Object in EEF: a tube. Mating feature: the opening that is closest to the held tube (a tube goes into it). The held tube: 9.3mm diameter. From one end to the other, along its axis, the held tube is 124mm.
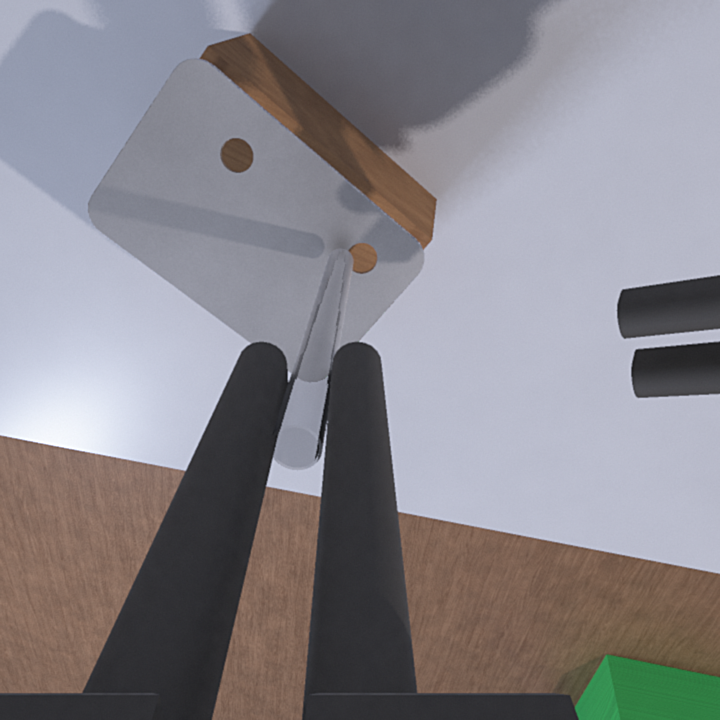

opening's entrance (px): [361, 258]
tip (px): [340, 261]
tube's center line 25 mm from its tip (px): [335, 281]
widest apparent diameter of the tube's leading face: 26 px
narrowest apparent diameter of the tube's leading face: 25 px
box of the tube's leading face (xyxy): [327, 248, 353, 273]
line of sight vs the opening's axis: 12.9 deg
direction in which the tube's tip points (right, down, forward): [0.04, -0.41, 0.91]
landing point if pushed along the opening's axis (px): [341, 253]

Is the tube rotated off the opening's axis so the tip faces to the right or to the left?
right

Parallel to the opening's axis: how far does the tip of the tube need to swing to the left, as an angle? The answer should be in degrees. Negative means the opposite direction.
2.4

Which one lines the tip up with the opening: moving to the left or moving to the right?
right

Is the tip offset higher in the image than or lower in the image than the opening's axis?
higher

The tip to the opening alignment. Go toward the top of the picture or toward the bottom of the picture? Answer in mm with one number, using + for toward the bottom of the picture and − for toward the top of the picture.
1.8

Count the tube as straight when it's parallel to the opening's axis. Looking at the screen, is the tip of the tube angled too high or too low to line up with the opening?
Too high

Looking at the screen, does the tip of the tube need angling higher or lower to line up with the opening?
Lower
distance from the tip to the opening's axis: 8.0 mm
